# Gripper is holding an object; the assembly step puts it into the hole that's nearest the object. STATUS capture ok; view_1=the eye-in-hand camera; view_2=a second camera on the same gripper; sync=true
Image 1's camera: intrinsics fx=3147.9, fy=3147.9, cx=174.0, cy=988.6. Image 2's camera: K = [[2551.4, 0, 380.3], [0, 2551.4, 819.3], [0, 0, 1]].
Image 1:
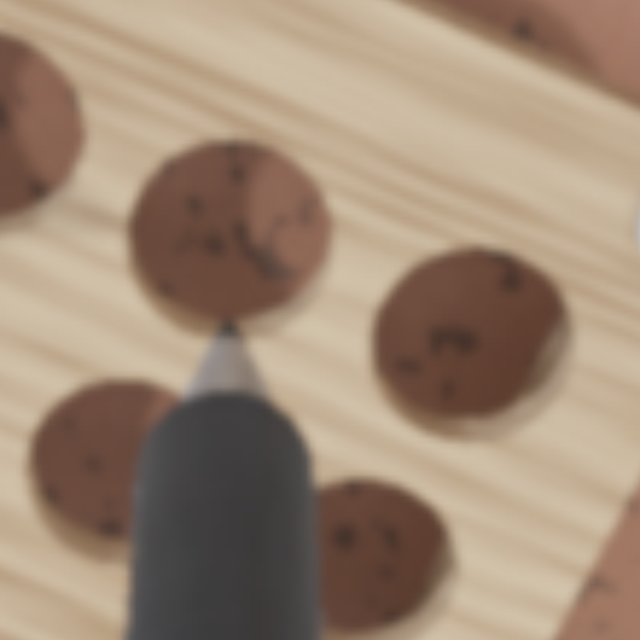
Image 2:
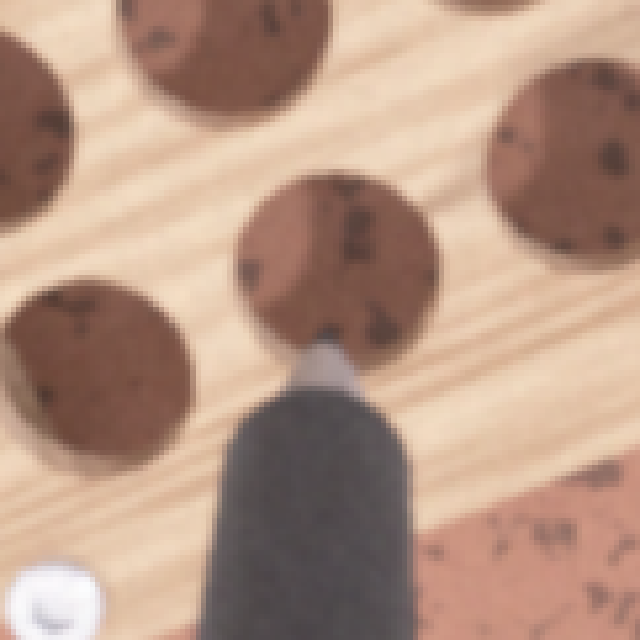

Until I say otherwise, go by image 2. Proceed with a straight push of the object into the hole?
Yes. It's lined up and straight, so push it straight in.
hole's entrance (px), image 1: (229, 242)
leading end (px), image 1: (228, 327)
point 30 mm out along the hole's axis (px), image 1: (227, 400)
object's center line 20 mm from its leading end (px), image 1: (226, 443)
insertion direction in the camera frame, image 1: [0.02, -0.52, 0.85]
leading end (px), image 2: (325, 338)
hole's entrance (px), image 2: (337, 276)
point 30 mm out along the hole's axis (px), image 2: (329, 426)
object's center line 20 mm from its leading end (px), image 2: (318, 447)
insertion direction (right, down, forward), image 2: [0.00, -0.48, 0.88]
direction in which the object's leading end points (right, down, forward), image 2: [0.00, -0.47, 0.88]
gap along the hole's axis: 15 mm
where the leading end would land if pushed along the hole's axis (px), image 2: (329, 269)
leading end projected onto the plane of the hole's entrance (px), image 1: (230, 252)
